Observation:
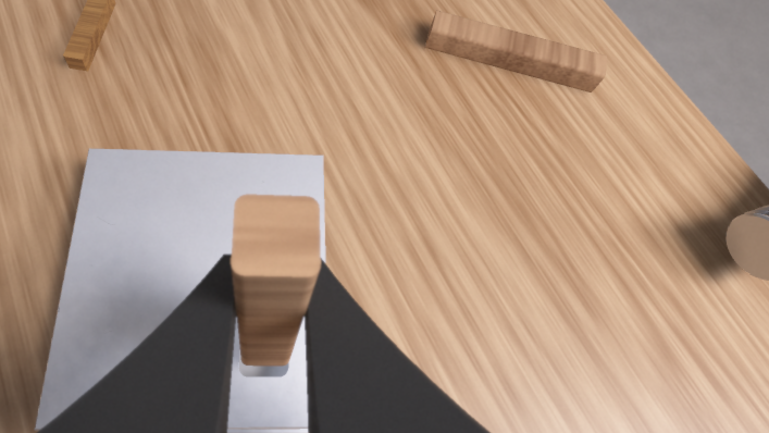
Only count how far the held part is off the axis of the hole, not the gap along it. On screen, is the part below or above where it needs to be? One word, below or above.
below
